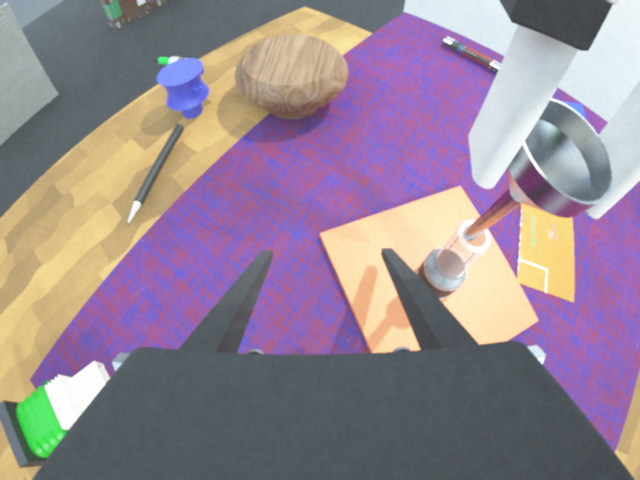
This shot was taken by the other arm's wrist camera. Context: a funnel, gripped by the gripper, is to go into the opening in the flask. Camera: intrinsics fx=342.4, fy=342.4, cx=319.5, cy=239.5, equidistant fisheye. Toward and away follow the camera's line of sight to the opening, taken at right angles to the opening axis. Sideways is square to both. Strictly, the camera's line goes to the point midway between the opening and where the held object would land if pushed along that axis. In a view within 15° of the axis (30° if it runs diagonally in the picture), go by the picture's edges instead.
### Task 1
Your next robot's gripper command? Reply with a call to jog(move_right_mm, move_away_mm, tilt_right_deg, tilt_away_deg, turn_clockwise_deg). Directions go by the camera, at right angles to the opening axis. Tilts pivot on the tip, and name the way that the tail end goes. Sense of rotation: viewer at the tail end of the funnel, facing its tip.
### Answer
jog(2.5, 3.2, -6, 6, 0)
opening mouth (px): [474, 235]
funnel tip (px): [468, 235]
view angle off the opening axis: 38°
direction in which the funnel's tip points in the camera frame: [-0.01, 0.31, 0.95]
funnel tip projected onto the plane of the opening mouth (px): [467, 236]
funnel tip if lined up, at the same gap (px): [475, 234]
